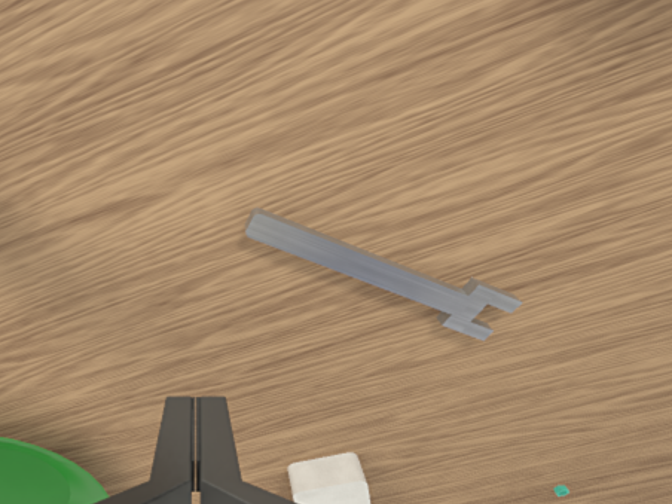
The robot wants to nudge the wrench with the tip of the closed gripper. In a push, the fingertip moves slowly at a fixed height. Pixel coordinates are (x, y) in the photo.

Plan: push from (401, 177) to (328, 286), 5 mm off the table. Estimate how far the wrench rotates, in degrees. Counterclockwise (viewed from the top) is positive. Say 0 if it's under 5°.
21
